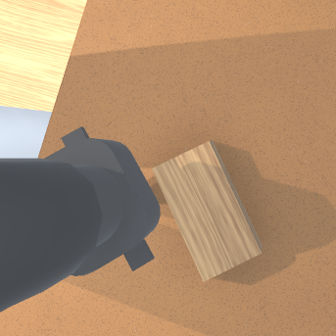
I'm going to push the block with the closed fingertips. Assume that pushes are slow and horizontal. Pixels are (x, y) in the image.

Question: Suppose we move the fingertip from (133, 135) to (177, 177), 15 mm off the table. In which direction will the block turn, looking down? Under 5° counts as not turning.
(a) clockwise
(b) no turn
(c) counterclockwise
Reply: b
